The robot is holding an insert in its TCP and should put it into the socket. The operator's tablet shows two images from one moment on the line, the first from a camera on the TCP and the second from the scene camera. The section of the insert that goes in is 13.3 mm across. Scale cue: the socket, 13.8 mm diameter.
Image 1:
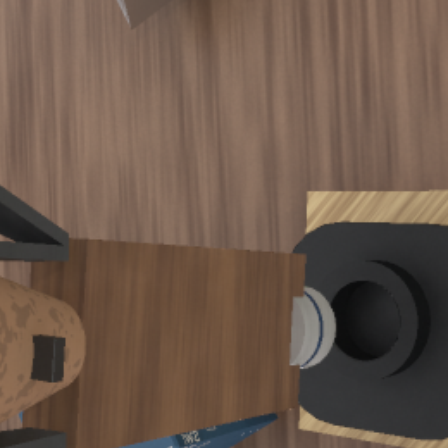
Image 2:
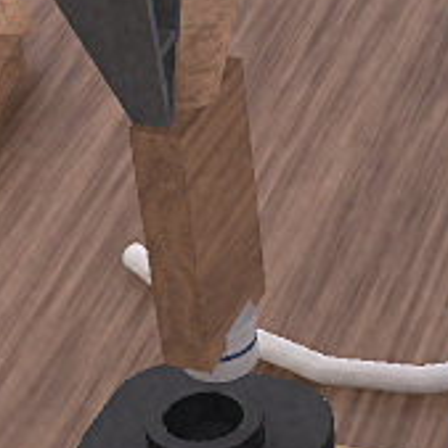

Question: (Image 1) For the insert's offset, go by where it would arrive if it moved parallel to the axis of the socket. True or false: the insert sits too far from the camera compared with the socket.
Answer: True
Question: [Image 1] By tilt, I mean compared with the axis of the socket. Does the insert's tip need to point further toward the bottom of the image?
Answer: No
